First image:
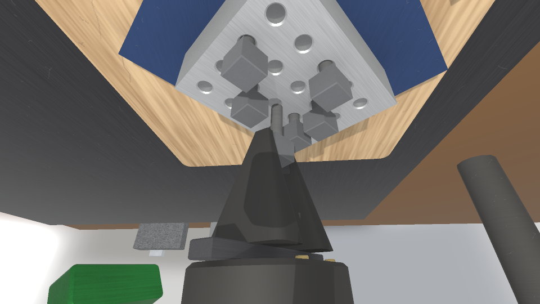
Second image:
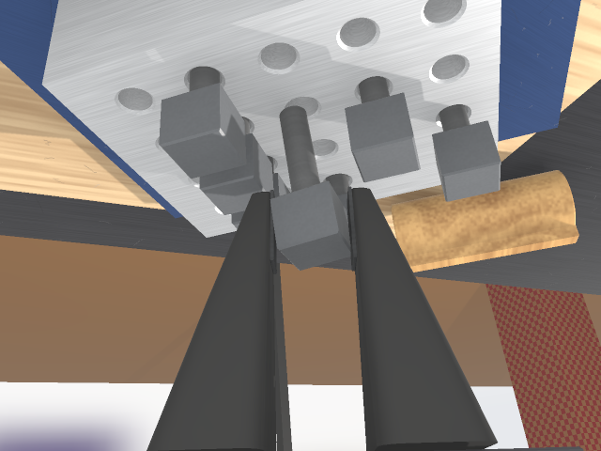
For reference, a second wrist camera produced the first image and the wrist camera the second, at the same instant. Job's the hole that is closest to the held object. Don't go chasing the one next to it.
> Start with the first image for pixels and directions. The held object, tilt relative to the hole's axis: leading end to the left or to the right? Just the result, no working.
Right
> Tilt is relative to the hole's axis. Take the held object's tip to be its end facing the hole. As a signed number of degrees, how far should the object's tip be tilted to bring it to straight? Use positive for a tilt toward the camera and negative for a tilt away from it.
+3.3°
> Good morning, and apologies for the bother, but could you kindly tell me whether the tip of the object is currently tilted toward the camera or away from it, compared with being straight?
Away
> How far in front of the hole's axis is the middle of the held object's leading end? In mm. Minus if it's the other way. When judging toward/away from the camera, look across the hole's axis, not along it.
-2
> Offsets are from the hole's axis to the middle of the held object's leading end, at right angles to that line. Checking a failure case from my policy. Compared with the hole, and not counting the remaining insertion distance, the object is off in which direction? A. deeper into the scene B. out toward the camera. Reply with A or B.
A
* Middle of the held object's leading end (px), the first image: (277, 107)
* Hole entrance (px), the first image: (274, 103)
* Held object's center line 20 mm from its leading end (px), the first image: (276, 130)
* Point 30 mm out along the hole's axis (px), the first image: (274, 140)
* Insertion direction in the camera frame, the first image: [0.01, -0.85, 0.52]
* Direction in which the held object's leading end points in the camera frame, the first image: [0.04, -0.82, 0.57]
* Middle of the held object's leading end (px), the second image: (292, 115)
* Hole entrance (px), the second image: (302, 109)
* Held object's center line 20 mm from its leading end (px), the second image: (303, 173)
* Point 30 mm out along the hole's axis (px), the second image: (312, 200)
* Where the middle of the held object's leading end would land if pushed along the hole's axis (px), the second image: (292, 111)
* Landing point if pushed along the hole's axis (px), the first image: (276, 106)
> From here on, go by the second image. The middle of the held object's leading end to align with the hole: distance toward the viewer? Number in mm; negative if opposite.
0
